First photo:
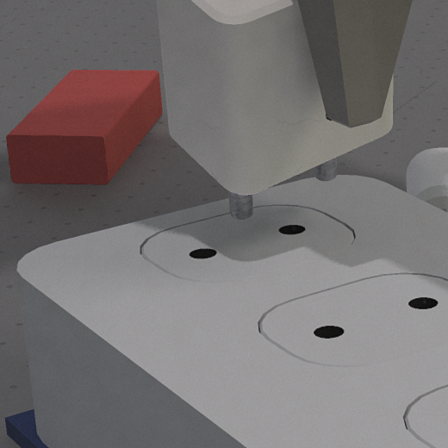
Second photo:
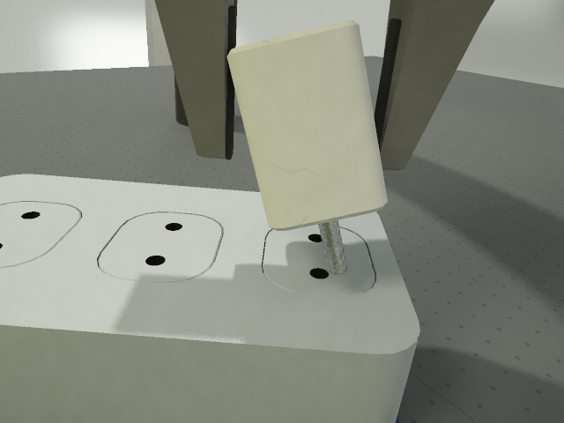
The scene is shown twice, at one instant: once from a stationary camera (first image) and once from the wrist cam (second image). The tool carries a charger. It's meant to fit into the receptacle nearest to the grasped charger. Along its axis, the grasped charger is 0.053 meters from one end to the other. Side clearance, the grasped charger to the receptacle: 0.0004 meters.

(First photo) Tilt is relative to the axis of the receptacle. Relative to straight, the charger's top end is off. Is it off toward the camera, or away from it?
toward
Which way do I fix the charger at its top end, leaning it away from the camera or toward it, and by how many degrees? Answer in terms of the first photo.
Away from the camera, 19.4°
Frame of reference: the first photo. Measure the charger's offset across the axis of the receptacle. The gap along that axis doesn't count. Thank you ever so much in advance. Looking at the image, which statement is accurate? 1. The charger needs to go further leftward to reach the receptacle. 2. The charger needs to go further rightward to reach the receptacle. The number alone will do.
1
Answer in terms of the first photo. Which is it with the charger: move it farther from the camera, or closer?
Move it closer to the camera, 8 mm.
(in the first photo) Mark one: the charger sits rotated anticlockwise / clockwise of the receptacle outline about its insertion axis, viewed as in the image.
anticlockwise
